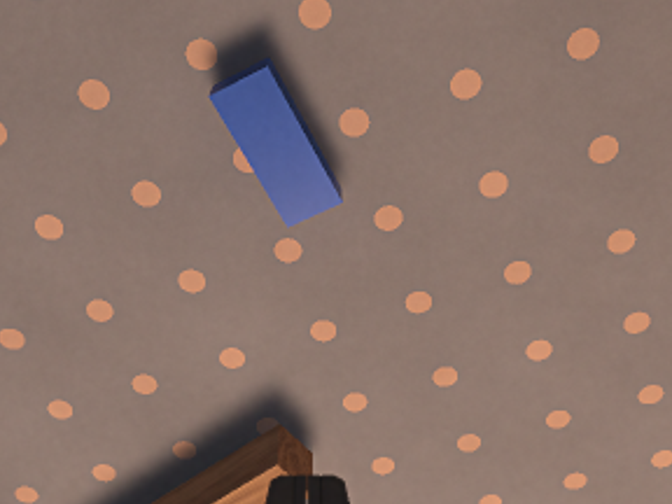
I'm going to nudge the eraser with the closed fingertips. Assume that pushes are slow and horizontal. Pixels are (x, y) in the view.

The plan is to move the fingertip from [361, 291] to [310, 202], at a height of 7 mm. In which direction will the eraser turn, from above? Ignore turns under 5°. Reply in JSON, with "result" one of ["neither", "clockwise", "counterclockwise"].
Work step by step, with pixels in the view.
In the view, it goes mostly up.
The center of mass is at [278, 145].
The push's line passes through the center of mass.
Pushing up, through the center of mass, slides it with almost no turn.
Answer: {"result": "neither"}
